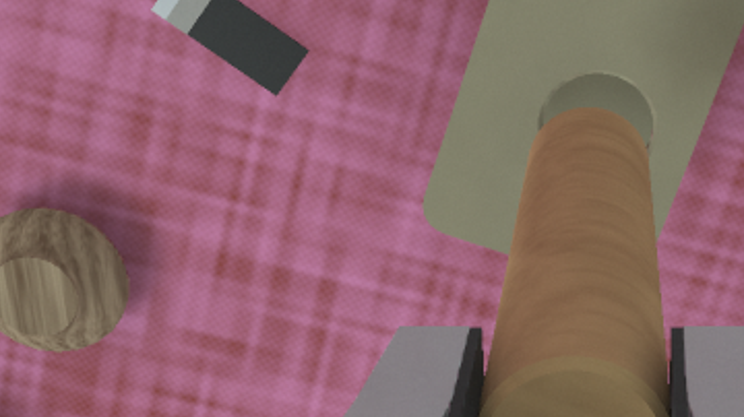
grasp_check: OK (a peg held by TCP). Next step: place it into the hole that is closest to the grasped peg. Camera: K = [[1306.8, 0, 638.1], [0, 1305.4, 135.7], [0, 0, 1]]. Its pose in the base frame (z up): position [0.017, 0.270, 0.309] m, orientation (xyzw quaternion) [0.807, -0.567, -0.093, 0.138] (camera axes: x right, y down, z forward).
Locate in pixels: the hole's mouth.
(598, 127)
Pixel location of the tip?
(588, 162)
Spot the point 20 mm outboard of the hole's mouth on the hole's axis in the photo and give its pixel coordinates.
(595, 160)
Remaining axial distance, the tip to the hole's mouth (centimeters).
2.7 cm
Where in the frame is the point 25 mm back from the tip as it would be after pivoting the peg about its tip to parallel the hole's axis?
(584, 212)
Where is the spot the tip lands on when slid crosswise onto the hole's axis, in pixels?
(594, 172)
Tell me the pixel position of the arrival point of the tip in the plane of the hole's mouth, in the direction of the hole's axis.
(592, 119)
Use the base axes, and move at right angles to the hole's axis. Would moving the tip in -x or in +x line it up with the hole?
-x
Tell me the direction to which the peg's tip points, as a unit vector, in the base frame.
[-0.04, 0.00, -1.00]
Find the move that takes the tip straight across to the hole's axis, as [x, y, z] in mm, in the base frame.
[-1.4, -1.8, 0.0]
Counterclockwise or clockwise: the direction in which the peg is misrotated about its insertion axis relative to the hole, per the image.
clockwise
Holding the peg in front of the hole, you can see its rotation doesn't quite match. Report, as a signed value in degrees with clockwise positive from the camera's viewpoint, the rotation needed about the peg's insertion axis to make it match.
-3 degrees
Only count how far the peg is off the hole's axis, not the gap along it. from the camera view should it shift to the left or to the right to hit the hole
to the right
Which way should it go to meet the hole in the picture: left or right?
Right
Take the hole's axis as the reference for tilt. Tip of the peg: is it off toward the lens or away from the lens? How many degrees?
Away from the lens, 2°
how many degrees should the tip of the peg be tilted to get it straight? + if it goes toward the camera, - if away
+2°
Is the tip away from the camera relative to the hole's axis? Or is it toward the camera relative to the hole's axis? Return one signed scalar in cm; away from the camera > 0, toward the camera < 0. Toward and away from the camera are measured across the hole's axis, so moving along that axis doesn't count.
-0.2
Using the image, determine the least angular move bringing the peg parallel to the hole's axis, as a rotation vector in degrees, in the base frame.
[0, -2, 0]
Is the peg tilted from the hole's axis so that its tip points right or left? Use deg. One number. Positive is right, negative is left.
-1
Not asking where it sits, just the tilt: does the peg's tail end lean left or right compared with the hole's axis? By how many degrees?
1 degree right
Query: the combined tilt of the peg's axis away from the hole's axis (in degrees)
2
